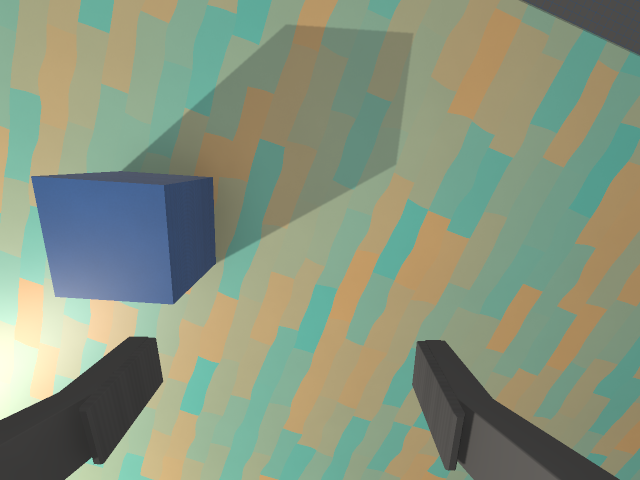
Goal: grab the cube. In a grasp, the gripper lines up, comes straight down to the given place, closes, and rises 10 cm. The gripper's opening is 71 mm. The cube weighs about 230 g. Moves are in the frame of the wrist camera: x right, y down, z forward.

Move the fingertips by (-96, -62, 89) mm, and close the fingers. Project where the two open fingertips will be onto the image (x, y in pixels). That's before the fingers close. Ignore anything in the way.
(80, 191) and (200, 192)

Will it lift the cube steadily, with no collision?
Yes.

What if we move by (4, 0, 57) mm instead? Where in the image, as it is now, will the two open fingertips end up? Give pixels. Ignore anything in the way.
(235, 310) and (383, 311)

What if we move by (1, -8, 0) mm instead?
(165, 330) and (418, 333)

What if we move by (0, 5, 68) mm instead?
(233, 314) and (370, 315)

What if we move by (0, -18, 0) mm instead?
(160, 294) and (413, 297)
